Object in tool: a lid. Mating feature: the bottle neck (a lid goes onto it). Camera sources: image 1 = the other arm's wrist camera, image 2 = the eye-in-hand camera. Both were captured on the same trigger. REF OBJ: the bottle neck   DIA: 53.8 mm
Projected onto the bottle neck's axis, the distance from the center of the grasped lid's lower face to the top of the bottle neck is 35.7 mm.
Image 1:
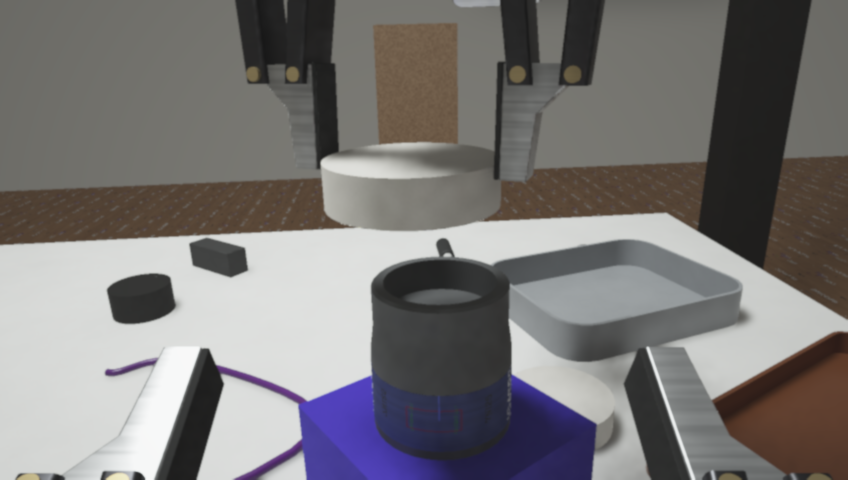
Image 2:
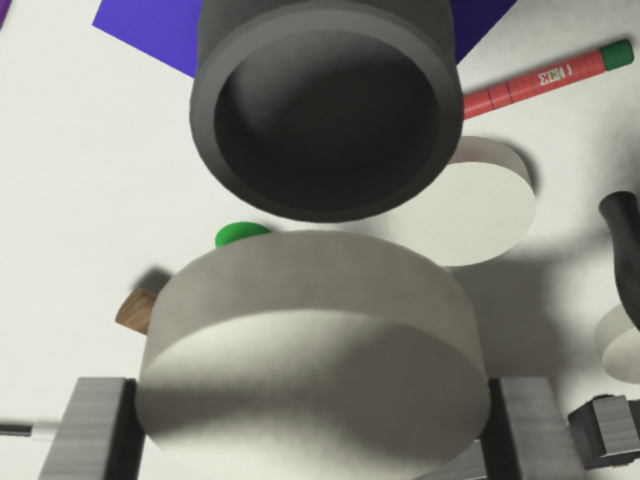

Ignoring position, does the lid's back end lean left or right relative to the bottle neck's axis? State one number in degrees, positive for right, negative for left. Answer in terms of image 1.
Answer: 0
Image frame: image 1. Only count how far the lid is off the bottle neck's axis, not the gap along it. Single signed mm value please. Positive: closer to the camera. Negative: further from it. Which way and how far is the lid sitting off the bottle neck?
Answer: 18.3
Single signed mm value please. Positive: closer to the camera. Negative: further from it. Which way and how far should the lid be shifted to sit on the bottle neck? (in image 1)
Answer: -18.3
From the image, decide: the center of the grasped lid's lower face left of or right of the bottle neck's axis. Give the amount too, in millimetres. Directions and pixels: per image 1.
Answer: 9.1 mm left
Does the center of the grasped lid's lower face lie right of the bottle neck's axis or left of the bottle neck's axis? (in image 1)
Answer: Left
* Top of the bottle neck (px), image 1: (439, 280)
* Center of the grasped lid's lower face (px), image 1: (412, 204)
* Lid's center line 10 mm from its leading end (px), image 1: (411, 175)
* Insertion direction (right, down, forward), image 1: [0.02, 0.94, 0.33]
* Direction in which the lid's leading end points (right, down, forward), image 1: [0.02, 0.94, 0.33]
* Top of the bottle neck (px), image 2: (326, 130)
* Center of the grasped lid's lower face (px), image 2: (313, 340)
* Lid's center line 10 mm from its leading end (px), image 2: (312, 388)
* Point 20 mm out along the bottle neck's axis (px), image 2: (327, 200)
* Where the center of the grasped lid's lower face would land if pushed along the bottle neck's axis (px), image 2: (313, 205)
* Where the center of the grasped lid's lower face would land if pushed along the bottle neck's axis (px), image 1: (415, 300)
